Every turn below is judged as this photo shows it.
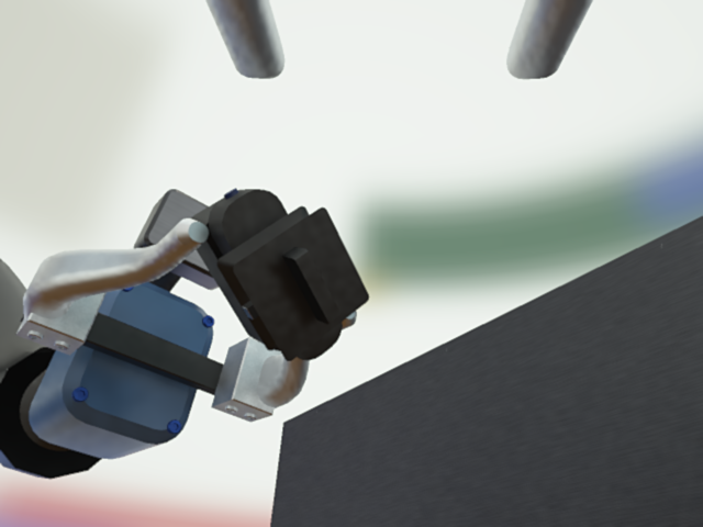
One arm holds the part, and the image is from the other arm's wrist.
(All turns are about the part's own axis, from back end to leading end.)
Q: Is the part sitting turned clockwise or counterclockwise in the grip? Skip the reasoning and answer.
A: Clockwise
